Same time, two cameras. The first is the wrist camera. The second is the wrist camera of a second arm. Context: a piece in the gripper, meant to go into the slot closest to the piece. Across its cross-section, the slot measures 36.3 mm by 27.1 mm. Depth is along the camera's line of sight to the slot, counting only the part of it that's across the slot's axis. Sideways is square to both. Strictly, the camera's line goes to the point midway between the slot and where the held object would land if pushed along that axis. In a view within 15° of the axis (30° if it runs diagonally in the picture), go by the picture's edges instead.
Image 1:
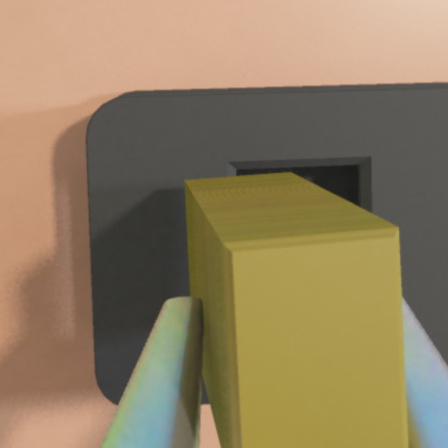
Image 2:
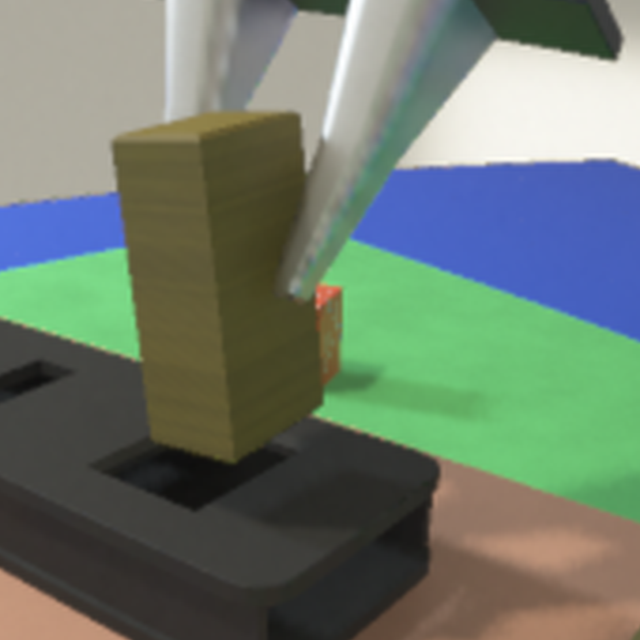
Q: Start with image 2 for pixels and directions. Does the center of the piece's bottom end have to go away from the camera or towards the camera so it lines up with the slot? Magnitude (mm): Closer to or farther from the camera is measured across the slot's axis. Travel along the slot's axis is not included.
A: 11.9 mm away
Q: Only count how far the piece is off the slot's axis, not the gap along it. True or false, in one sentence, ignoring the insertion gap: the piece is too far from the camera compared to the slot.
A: False, it is not too far from the camera.
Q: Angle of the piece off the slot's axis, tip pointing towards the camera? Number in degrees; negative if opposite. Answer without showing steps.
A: 1
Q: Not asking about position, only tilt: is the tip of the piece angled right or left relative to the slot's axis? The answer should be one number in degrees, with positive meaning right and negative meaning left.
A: 5
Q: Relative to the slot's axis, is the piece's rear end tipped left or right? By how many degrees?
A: 5° left
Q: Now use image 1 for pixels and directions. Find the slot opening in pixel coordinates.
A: (301, 251)
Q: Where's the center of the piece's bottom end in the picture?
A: (241, 251)
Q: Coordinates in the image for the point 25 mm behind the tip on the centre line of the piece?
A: (263, 284)
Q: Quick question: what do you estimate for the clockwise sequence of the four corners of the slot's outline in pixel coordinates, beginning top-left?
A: (236, 170), (362, 165), (364, 330), (241, 338)
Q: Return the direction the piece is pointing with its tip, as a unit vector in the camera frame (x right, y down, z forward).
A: [-0.19, -0.01, 0.98]
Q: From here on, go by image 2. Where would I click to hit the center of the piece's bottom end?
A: (240, 426)
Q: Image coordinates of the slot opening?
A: (202, 454)
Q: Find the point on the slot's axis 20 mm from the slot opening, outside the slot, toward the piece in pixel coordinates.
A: (201, 368)
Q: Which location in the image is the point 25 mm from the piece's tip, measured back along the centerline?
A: (228, 308)
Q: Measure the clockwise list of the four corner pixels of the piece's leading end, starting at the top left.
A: (159, 444), (245, 394), (317, 409), (234, 463)
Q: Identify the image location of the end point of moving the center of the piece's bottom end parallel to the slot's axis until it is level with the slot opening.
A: (239, 480)
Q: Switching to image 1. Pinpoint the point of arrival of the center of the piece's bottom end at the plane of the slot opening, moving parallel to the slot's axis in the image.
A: (237, 236)
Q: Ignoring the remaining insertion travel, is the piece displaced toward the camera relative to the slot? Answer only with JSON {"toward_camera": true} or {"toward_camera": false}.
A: {"toward_camera": true}
